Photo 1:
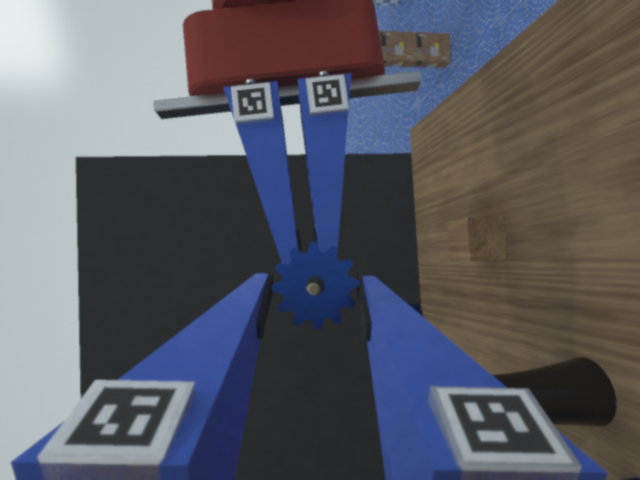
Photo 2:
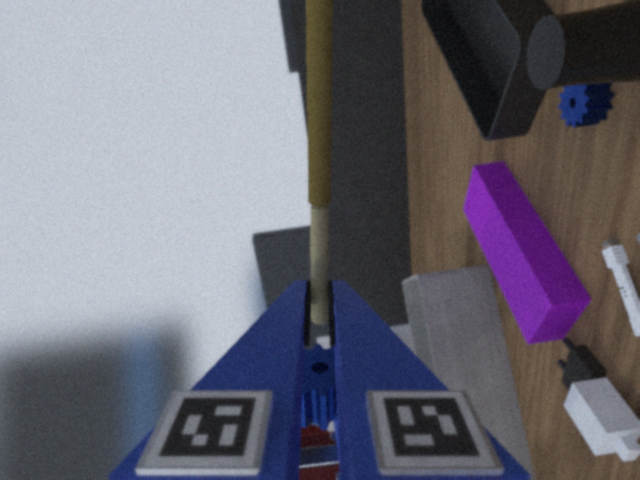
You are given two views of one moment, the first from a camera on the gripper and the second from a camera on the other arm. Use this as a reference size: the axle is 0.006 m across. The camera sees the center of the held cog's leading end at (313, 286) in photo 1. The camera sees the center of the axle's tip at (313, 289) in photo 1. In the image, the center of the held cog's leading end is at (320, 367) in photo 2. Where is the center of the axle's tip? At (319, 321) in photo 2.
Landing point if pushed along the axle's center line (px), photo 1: (313, 286)
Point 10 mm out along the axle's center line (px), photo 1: (313, 289)
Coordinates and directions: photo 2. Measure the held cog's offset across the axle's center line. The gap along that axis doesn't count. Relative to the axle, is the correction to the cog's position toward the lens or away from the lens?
Away from the lens
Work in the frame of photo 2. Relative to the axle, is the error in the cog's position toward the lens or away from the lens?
Toward the lens
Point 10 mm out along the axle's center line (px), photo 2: (319, 344)
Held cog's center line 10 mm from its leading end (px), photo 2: (320, 388)
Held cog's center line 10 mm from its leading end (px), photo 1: (314, 285)
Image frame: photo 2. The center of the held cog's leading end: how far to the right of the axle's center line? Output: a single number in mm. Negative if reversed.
0
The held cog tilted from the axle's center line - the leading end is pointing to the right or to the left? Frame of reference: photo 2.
Left
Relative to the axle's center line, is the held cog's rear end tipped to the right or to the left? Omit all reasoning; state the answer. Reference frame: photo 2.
Right
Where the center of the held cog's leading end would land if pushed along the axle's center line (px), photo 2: (320, 323)
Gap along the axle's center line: 19 mm
